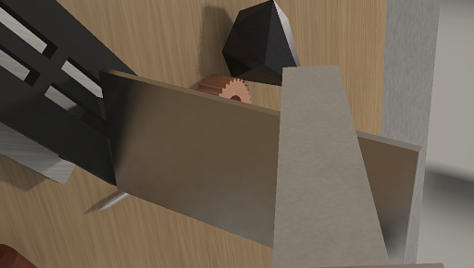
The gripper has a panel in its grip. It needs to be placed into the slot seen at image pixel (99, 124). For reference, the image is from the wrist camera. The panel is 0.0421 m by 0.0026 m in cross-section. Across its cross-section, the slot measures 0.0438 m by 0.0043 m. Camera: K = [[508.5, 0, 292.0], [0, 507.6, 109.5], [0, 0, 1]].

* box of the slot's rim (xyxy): [44, 82, 142, 158]
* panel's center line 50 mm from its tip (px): (245, 174)
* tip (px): (111, 131)
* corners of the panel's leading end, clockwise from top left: (97, 70), (104, 67), (122, 185), (116, 189)
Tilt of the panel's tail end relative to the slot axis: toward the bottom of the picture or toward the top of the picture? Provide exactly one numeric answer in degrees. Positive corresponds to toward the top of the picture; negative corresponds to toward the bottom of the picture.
-0.8
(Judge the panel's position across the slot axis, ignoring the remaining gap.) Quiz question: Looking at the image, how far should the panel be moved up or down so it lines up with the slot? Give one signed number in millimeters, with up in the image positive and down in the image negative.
+1.2 mm
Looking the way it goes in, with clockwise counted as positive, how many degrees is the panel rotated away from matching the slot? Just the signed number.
+39.2
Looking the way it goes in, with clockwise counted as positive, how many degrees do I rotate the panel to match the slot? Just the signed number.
-39.2
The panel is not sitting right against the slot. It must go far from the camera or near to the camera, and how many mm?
Near to the camera, by 3.9 mm.
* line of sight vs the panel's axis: 47.3°
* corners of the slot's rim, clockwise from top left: (52, 82), (142, 147), (136, 158), (44, 95)
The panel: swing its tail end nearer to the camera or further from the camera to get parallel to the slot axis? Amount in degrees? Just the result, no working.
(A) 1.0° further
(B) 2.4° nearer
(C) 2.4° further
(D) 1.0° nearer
B
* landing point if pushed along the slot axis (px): (106, 130)
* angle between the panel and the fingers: 62.2°
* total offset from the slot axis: 4.0 mm
